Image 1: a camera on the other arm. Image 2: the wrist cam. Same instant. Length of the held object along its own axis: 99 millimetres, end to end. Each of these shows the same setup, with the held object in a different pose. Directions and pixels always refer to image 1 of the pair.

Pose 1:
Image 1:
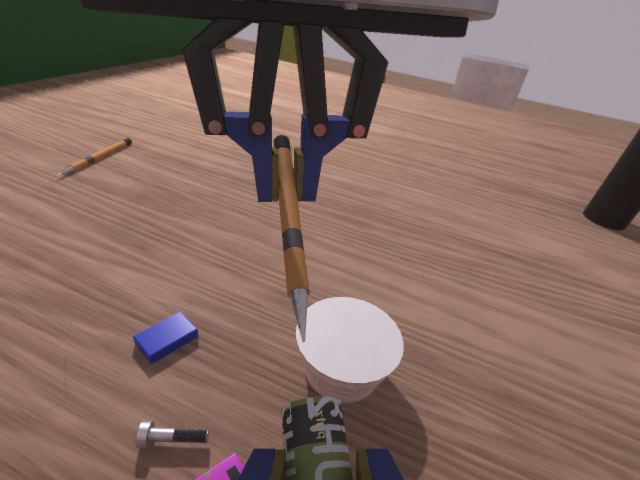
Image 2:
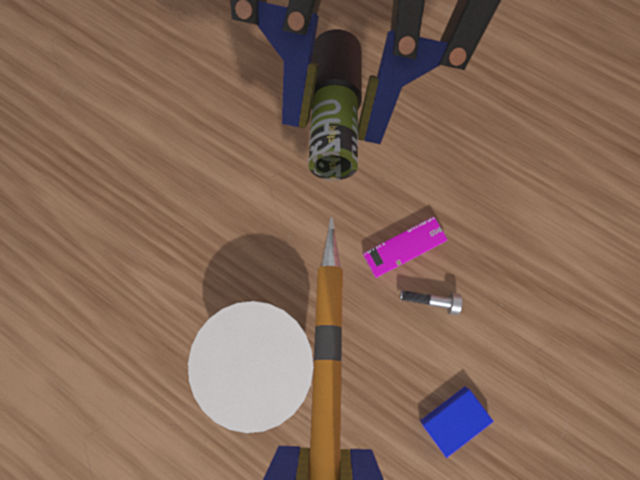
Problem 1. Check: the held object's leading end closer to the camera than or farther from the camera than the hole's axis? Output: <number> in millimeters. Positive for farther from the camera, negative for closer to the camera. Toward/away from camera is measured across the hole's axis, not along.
0.0

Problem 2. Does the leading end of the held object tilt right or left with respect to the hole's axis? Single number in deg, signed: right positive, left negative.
0

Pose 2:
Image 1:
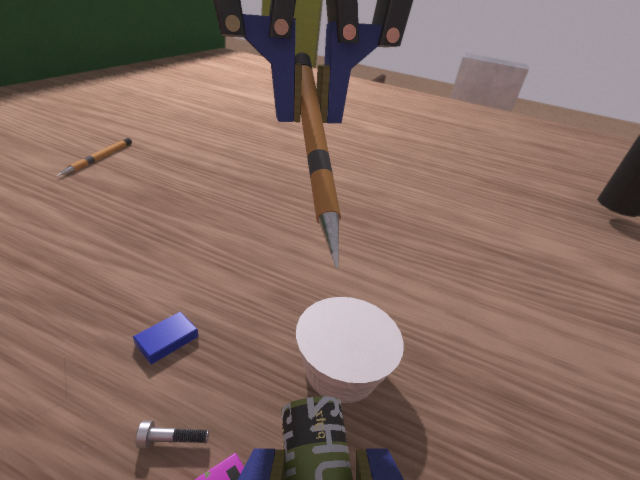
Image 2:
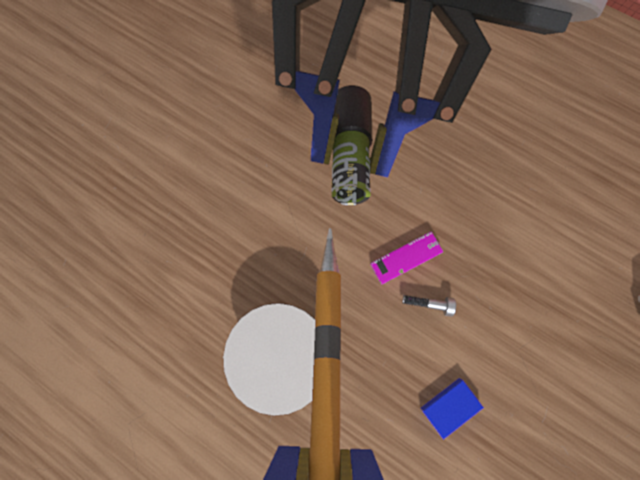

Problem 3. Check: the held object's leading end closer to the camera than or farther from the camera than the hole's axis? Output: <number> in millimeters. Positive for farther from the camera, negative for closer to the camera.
-21.7

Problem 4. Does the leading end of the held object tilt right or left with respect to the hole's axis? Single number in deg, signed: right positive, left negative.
-1
